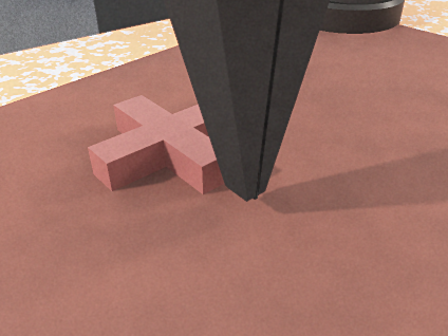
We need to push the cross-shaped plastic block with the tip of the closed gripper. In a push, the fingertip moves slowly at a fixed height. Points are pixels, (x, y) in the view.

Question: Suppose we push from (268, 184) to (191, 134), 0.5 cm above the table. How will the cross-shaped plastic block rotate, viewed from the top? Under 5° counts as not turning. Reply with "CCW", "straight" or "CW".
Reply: CCW
